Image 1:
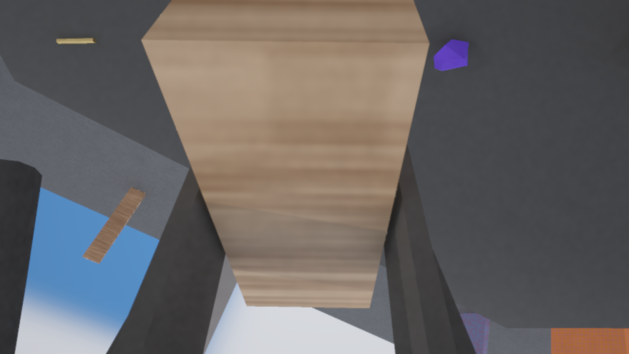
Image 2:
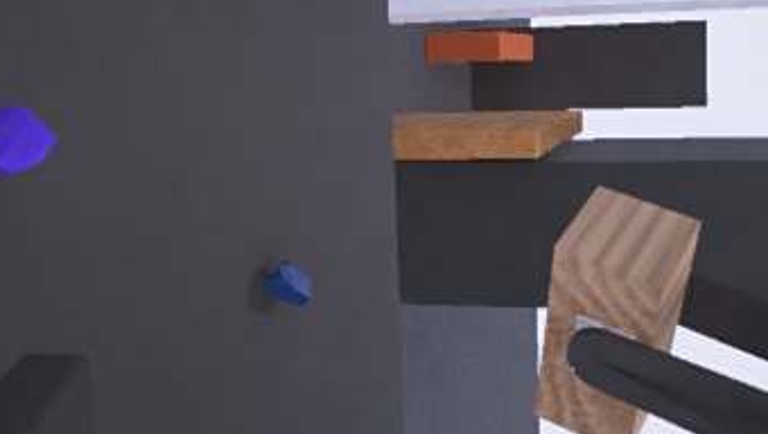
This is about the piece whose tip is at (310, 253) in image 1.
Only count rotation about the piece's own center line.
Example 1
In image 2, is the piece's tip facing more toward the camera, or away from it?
toward

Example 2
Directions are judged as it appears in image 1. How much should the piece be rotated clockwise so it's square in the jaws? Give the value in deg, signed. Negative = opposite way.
0
